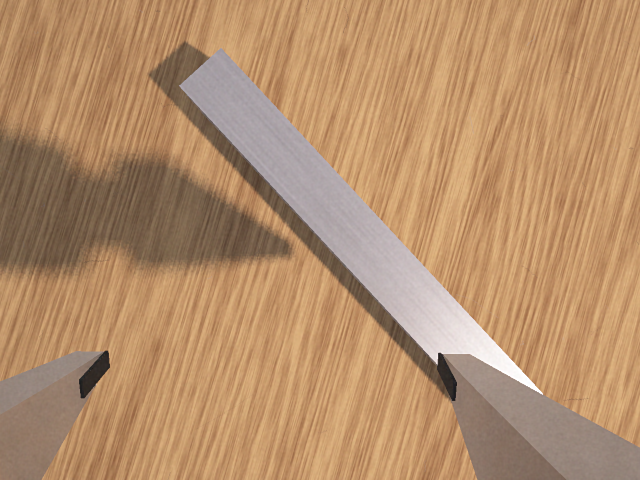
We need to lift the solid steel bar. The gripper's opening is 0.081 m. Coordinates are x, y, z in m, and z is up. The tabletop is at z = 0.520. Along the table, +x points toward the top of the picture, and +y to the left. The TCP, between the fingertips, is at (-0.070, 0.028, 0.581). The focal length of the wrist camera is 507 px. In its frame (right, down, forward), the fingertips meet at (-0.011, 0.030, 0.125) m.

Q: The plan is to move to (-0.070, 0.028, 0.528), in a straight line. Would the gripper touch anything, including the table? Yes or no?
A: Yes

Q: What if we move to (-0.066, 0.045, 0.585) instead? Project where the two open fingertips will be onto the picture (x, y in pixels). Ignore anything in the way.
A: (29, 346) and (367, 349)

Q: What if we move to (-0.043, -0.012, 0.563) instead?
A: (277, 251) and (561, 253)

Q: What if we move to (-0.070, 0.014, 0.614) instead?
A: (110, 396) and (553, 398)

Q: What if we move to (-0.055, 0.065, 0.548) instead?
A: (32, 290) and (292, 292)

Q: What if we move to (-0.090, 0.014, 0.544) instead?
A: (200, 397) and (453, 399)
